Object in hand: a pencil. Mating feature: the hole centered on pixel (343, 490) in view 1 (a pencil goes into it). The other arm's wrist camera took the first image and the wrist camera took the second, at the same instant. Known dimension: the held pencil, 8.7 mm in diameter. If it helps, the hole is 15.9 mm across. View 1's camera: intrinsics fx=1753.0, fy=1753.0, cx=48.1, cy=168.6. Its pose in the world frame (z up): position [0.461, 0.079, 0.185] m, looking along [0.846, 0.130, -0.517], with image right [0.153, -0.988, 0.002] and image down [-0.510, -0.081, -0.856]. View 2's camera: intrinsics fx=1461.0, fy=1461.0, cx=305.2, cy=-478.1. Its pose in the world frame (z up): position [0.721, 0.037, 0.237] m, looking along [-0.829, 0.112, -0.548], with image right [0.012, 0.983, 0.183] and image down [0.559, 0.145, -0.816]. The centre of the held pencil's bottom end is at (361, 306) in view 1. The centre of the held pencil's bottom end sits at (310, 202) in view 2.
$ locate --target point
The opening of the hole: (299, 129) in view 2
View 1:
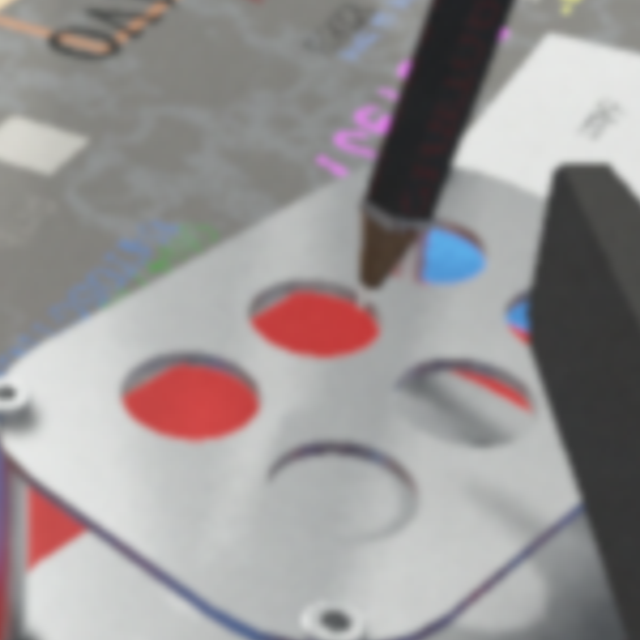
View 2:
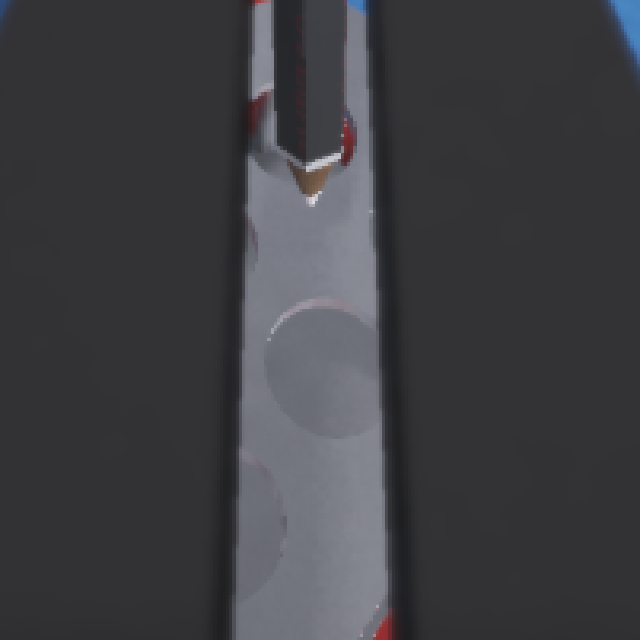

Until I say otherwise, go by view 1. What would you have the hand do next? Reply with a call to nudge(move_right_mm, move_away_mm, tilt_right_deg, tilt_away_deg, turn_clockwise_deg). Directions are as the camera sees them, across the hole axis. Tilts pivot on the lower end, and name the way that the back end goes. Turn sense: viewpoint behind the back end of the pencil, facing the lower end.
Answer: nudge(0.3, -17.3, -11, 0, 0)
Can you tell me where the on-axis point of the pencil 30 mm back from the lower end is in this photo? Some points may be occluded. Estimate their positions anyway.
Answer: (446, 72)
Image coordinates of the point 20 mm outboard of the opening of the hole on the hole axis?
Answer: (361, 335)
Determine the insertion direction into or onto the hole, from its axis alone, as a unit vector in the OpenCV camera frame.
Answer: [0.00, 0.86, 0.52]
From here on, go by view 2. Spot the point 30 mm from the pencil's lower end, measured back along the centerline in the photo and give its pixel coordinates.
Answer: (310, 44)
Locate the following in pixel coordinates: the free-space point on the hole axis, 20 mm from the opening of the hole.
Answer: (327, 37)
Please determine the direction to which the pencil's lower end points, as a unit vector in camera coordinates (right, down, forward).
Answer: [0.00, 0.83, 0.55]
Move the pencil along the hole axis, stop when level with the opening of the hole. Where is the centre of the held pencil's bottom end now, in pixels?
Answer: (293, 253)
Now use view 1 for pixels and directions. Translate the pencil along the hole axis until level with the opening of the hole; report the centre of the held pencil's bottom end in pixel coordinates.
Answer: (351, 388)
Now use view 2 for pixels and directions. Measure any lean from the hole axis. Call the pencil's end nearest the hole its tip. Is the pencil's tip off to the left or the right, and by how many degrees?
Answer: The right, 10°
